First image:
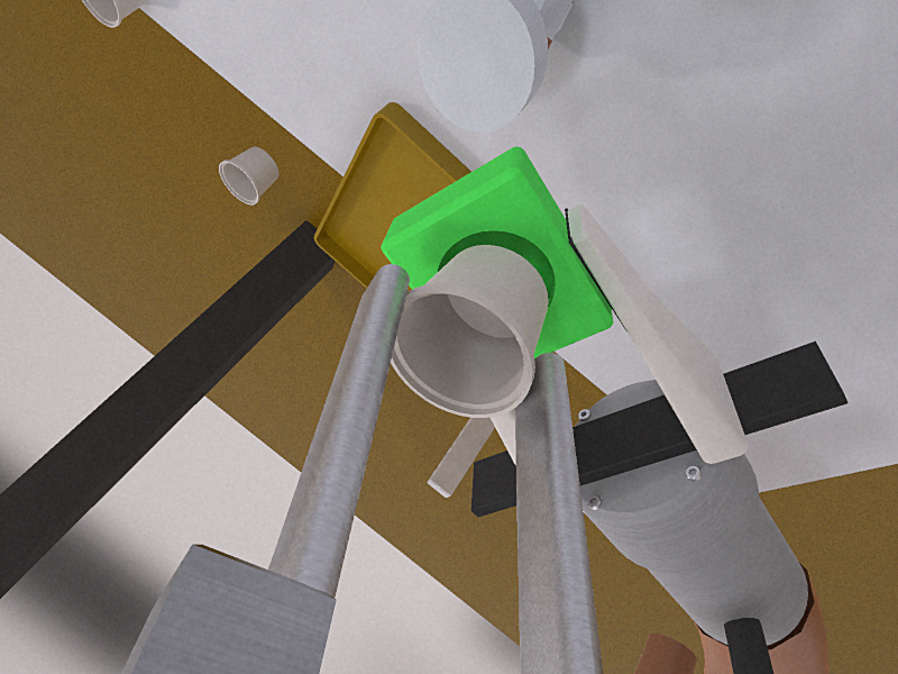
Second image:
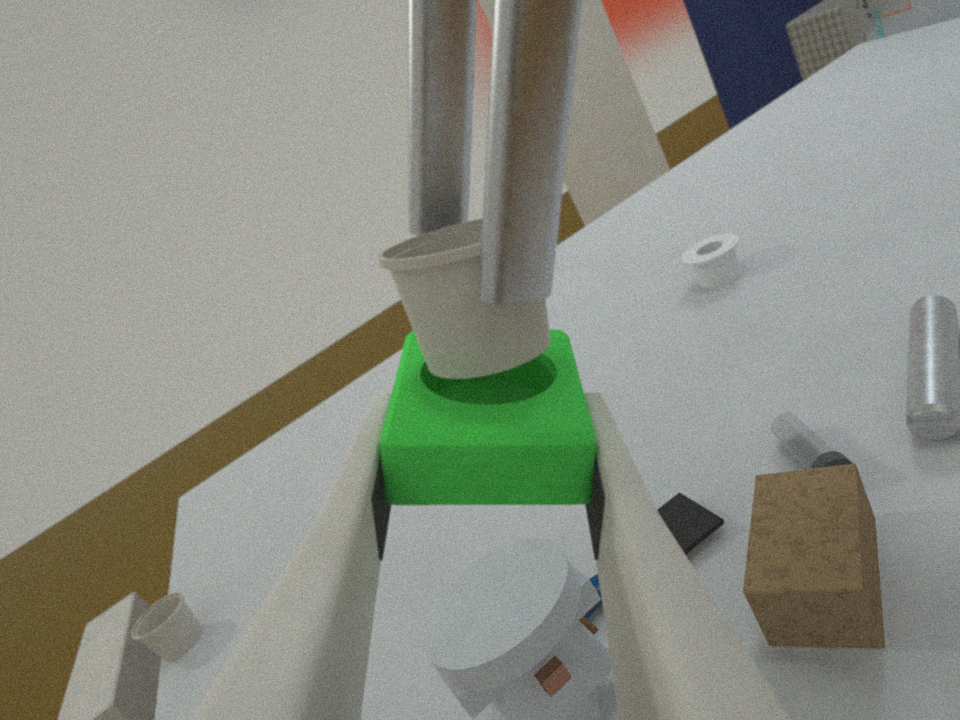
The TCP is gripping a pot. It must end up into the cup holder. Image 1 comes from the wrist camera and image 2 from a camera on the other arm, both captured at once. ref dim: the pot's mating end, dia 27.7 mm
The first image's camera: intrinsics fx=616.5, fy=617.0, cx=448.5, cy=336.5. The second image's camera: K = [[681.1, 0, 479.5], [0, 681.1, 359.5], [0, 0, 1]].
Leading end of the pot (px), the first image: (494, 293)
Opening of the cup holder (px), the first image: (495, 284)
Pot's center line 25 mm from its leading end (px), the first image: (458, 352)
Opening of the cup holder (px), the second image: (488, 370)
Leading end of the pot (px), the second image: (489, 352)
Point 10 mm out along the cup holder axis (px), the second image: (487, 329)
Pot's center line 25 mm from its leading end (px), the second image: (461, 243)
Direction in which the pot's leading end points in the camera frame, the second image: [0.23, 0.92, 0.32]
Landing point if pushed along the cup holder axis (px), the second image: (489, 370)
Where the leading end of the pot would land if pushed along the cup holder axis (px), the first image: (496, 284)

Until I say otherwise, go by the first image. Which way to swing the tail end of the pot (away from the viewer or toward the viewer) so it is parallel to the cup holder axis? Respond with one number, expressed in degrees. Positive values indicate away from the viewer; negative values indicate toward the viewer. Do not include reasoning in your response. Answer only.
-2.8

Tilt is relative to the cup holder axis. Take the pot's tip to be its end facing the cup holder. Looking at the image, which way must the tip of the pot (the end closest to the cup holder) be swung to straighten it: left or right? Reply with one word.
left

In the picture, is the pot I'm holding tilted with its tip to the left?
No

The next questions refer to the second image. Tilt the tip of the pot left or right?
Left

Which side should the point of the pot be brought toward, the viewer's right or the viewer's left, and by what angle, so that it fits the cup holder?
The viewer's left, 13.1°
